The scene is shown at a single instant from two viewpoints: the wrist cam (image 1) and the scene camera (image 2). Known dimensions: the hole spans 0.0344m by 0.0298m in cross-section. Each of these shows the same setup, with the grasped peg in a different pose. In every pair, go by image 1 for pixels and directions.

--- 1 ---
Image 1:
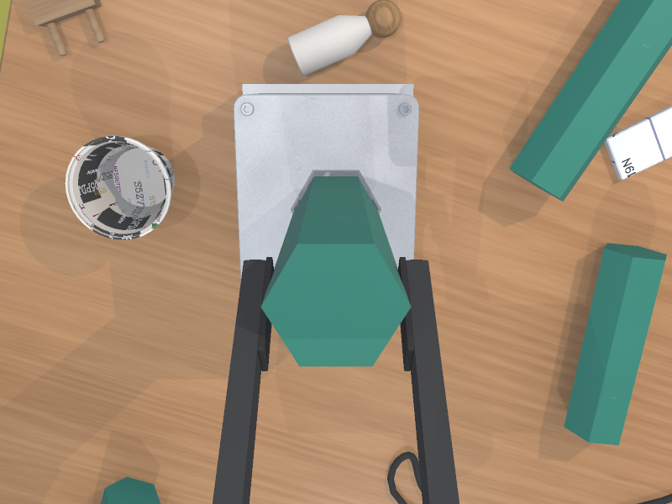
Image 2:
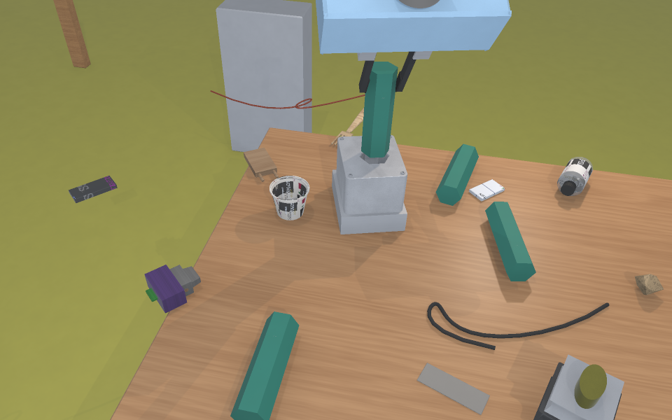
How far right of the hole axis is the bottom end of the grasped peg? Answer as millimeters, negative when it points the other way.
0.0
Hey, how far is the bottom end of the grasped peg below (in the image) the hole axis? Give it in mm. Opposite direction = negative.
0.0
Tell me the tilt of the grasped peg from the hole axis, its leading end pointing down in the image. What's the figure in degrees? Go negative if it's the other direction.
0
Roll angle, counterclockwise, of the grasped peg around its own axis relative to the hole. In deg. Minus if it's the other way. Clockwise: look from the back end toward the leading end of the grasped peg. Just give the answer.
0
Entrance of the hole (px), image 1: (336, 209)

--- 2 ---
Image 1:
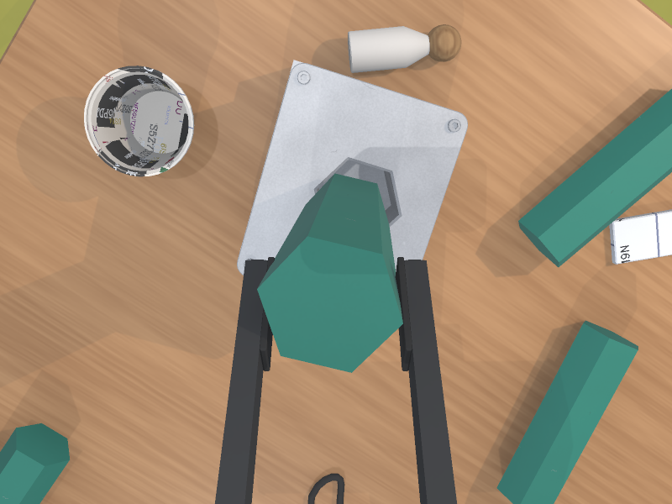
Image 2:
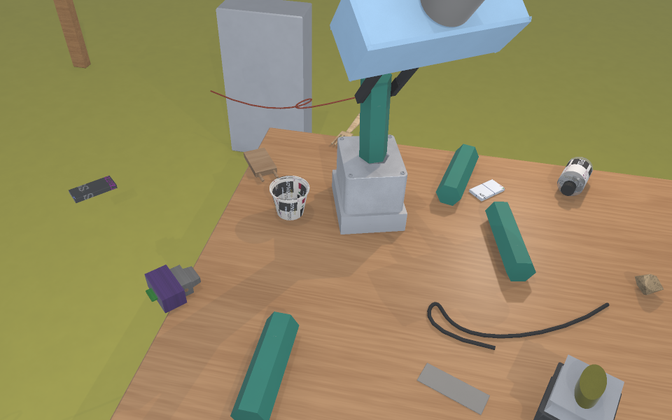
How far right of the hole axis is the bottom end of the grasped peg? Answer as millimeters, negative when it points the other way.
-4.5
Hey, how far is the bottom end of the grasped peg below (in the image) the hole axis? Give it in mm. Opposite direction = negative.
4.0
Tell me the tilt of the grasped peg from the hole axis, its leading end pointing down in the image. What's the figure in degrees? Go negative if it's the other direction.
-3
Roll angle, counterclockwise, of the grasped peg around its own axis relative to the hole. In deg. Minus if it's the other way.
4
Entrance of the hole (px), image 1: (358, 202)
